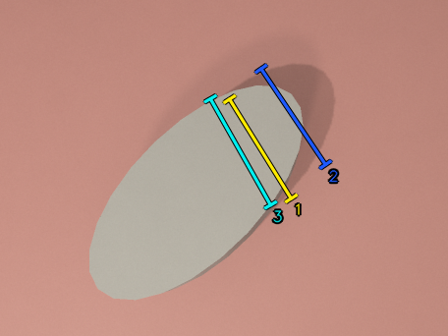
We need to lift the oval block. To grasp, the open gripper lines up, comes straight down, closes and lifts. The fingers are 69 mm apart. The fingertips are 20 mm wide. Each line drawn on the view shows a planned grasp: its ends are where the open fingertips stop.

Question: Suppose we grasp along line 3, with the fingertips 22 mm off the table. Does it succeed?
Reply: No
